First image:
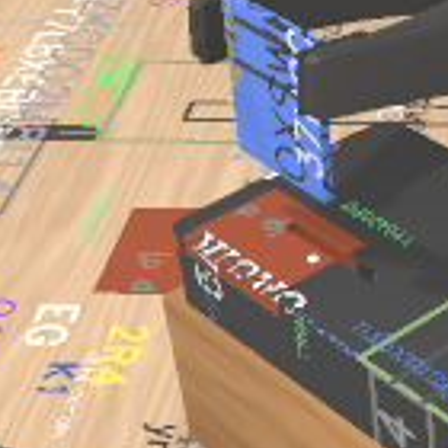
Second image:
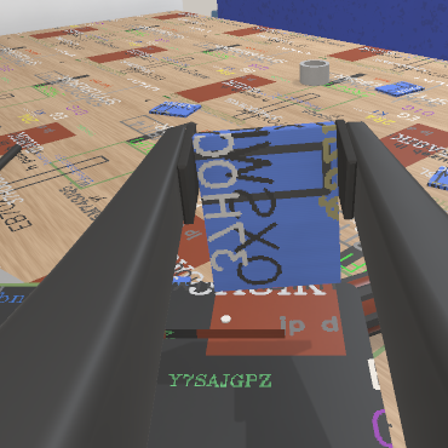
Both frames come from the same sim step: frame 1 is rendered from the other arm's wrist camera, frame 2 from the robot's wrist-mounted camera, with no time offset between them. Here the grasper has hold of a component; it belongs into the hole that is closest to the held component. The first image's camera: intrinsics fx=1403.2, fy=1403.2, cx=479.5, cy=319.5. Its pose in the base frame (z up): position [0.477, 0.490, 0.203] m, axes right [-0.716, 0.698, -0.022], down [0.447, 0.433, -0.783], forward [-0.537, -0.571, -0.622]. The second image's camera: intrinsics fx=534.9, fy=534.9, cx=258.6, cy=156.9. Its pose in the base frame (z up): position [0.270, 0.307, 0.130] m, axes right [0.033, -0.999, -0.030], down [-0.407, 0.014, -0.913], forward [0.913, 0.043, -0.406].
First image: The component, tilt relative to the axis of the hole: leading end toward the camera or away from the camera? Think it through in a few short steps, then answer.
If it were straight, the component would be seen about 58° from end-on
It's seen about 55° from end-on
Its rear end leans 58 - 55 = 3° toward the camera, so its leading end points away from the camera
Answer: Away

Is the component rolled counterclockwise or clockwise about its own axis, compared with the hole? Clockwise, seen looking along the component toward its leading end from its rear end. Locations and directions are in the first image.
Counterclockwise

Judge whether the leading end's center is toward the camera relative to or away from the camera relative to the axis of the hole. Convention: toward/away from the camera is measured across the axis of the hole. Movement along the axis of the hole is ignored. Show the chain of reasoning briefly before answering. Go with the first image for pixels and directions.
The first image: leading end at (285, 173), hole at (330, 250)
The second image: leading end at (277, 284), hole at (224, 333)
Let g be the gap along the axis, d the offset away from the first image's camera, and s the offset to the right in the first image
s ≈ -6.5 mm
In the first image it looks 14.7 mm out along the axis: 0.82 g + 0.58 d + 0.01 s = 14.7
In the second image it looks 8.0 mm out along the axis: 0.74 g - 0.46 d - 0.49 s = 8.0
Solving: g = 11.9 mm, d = 8.7 mm
Answer: Away

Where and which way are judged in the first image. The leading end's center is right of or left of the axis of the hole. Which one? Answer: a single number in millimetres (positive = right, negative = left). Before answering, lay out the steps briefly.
Leading end at (285, 173), hole at (330, 250)
Gap along the axis ≈ 11.8 mm
Pushed straight in, it lands at (292, 227)
Its miss has a component of 35.5 px left
Scale that way ≈ 5.45 px/mm
Offset = 35.5 / 5.45 = 6.5 mm
Answer: -6.5
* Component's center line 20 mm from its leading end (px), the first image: (276, 78)
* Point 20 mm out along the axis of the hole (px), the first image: (320, 156)
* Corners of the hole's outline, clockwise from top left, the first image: (283, 226), (294, 221), (380, 275), (369, 281)
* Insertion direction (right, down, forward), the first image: [0.02, 0.78, 0.62]
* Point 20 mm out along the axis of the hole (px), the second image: (218, 250)
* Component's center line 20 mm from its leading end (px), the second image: (269, 192)
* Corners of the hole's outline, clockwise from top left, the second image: (165, 329), (285, 329), (285, 338), (162, 338)
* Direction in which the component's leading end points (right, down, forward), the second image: [0.09, 0.91, 0.40]
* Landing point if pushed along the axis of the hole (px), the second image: (278, 332)

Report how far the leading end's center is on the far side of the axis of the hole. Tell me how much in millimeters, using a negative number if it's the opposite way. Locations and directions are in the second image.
-0.6

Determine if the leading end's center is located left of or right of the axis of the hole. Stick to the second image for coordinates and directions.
Right
